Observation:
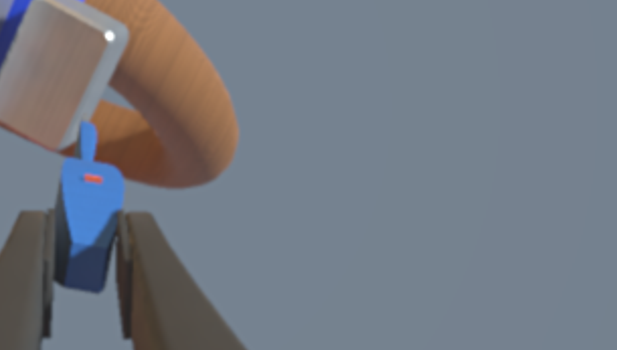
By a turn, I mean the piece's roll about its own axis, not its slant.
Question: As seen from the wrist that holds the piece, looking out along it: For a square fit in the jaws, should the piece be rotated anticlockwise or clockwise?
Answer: Anticlockwise

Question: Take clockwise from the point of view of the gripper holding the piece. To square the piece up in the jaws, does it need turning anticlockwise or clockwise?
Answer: Anticlockwise

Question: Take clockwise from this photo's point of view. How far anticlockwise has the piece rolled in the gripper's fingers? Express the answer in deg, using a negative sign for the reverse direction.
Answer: -9.8
